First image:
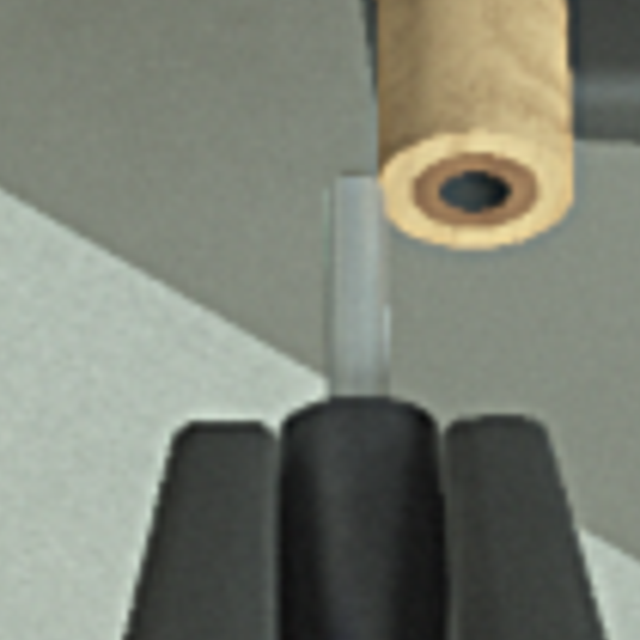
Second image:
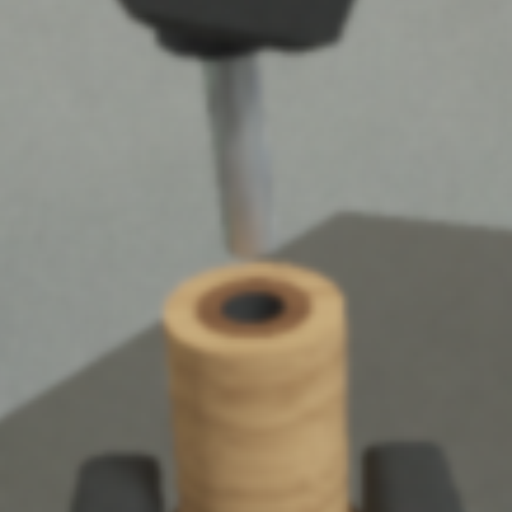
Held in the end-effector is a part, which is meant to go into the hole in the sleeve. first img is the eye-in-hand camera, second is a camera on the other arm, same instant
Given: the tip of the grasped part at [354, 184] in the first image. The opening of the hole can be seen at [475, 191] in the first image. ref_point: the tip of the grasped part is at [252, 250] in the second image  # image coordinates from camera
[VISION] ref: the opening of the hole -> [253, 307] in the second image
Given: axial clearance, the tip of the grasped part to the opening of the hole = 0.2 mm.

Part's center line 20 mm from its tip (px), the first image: [359, 462]
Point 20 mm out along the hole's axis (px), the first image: [480, 459]
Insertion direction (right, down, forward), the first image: [0.04, -0.83, 0.56]
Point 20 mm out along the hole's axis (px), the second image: [240, 44]
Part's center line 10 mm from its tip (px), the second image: [238, 130]
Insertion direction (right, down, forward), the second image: [0.08, 0.85, 0.52]
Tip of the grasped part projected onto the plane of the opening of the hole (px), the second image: [252, 253]
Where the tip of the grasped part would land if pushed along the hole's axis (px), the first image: [354, 181]
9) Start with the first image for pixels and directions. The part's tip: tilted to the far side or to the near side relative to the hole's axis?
Near side
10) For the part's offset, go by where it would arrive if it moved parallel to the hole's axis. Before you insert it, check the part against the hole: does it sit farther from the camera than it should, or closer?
Closer
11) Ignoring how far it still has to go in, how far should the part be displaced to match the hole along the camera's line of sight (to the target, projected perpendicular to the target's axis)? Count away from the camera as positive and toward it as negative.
+1.1 mm
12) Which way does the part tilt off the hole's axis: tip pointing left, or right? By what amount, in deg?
1° left
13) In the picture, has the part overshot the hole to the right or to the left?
It has overshot to the left.
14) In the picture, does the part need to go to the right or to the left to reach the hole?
It needs to go to the right.
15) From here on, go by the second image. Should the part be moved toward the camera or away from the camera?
toward the camera
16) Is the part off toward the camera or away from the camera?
away from the camera
